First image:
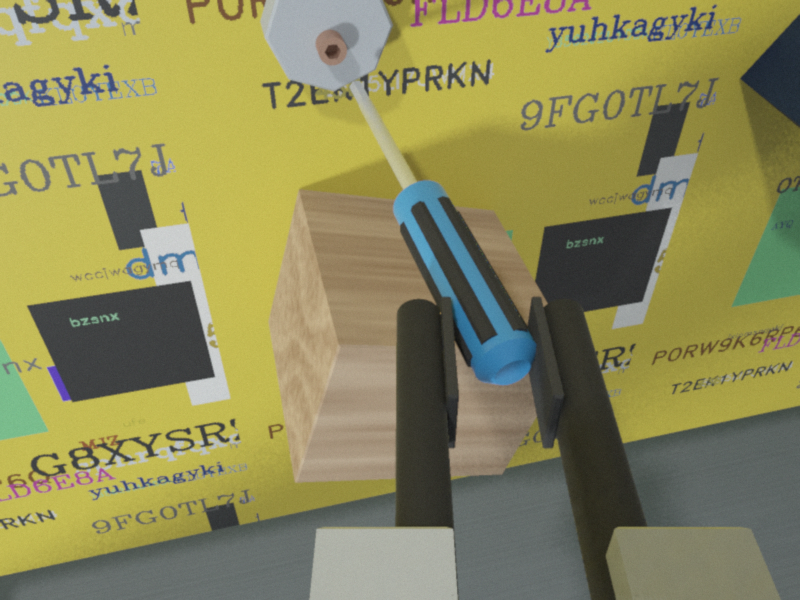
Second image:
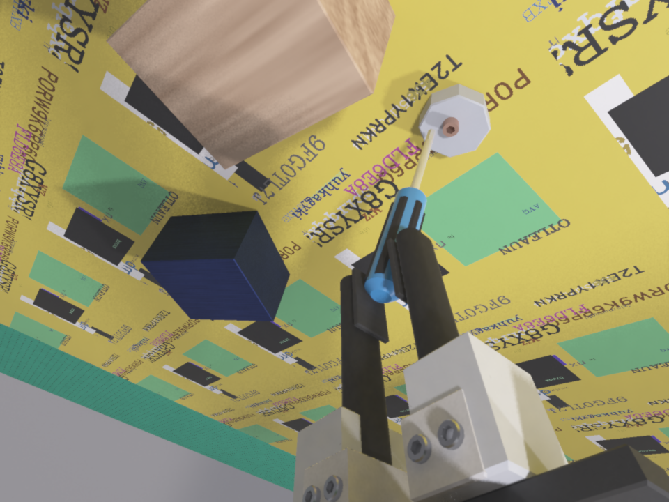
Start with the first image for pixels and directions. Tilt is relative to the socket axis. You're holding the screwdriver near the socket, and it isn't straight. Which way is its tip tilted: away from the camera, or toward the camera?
toward

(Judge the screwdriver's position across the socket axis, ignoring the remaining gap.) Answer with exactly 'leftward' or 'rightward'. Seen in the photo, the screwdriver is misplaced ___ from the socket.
rightward

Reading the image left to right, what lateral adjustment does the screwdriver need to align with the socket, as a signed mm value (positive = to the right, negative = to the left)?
-2.2 mm

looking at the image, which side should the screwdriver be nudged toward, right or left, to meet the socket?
left

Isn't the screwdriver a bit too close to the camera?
No

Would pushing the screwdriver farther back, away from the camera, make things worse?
Yes

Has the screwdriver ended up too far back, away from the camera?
Yes

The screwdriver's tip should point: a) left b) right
b

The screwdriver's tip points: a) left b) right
a

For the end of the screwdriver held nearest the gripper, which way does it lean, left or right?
right
